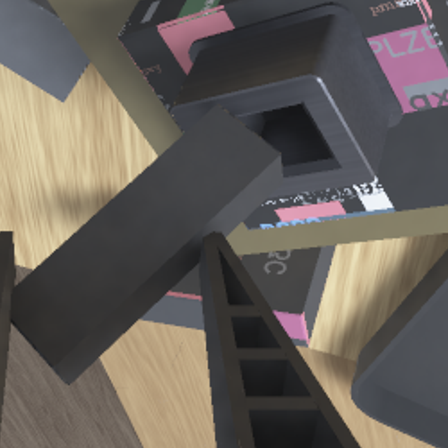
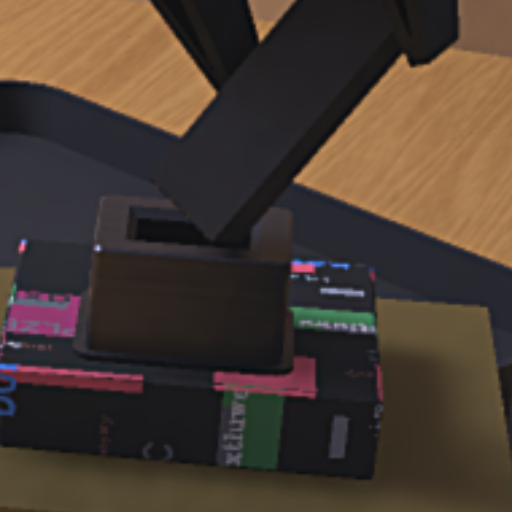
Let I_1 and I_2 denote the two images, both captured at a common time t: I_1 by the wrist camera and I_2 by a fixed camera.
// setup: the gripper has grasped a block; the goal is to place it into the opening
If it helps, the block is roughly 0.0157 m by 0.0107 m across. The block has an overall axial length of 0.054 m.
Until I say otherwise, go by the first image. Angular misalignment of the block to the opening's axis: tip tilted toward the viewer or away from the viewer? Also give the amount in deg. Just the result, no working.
23° toward
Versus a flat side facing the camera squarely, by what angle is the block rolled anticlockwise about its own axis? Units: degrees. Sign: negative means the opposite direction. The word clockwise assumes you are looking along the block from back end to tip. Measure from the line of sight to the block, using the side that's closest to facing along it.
24
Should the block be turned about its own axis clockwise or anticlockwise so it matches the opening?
Anticlockwise
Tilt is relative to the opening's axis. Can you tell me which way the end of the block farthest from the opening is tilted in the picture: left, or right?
Left
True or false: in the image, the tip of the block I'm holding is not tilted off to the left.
True
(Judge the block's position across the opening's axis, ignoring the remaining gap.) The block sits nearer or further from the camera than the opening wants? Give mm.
Nearer, 4.4 mm.
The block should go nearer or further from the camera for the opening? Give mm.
Further, 4.4 mm.
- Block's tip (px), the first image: (251, 142)
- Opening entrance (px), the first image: (270, 145)
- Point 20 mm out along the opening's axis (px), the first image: (241, 223)
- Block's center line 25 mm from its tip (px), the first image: (152, 233)
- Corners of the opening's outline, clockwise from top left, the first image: (210, 127), (299, 109), (331, 163), (244, 178)
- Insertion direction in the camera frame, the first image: [0.36, -0.68, 0.64]
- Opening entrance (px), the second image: (194, 227)
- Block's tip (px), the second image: (193, 210)
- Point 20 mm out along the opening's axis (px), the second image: (205, 112)
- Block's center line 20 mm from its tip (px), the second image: (271, 118)
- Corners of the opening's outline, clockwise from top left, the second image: (138, 209), (252, 218), (251, 247), (134, 237)
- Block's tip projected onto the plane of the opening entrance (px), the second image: (190, 239)
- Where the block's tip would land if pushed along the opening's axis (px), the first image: (259, 123)
